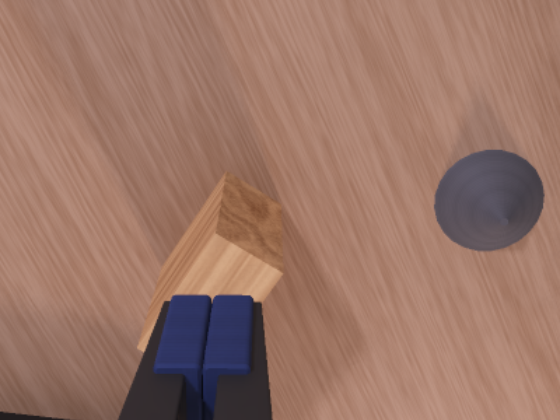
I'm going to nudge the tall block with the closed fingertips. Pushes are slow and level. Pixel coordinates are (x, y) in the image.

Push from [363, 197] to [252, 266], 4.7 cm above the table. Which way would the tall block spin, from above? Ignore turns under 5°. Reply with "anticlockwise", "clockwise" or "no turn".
no turn

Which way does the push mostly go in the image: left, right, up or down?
left
